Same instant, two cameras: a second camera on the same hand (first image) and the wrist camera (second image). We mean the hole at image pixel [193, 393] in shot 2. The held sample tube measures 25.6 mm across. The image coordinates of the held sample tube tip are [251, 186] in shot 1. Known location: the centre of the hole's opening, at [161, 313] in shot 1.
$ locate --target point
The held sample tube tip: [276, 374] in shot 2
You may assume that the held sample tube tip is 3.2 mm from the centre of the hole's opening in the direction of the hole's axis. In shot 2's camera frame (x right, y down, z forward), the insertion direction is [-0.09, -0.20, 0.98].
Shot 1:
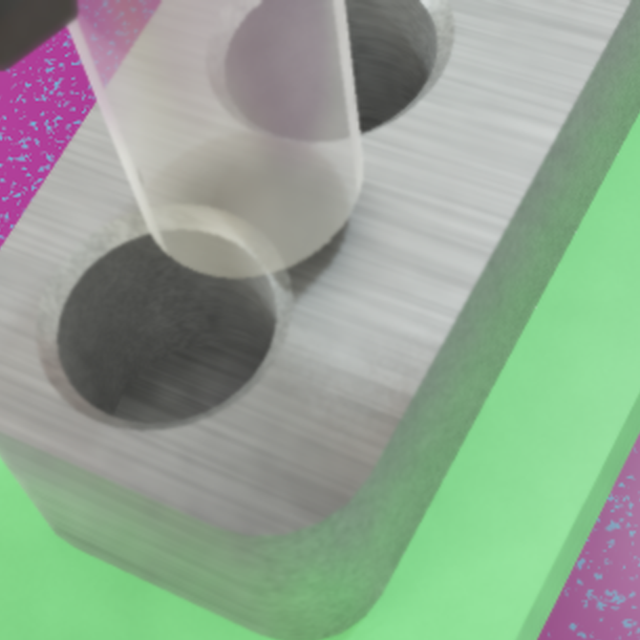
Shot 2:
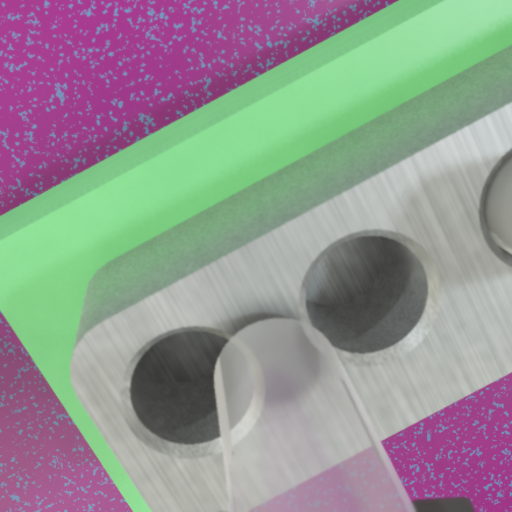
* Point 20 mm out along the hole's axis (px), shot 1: [120, 199]
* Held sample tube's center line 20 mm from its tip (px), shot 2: [294, 433]
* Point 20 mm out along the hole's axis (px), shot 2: [201, 454]
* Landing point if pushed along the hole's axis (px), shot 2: [273, 366]
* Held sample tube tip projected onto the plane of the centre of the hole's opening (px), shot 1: [255, 204]

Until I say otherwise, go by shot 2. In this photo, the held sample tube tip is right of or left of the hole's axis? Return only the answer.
Right

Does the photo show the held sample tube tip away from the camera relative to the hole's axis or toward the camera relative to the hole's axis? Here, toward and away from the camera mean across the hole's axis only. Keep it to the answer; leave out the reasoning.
Toward

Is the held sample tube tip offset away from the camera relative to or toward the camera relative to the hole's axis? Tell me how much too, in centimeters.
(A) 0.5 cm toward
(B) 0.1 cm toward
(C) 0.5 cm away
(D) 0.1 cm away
B

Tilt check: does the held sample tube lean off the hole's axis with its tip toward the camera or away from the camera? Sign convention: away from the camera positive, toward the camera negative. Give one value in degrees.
0

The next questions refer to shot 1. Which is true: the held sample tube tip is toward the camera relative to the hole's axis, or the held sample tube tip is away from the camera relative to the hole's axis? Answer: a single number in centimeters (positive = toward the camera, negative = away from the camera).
-1.1
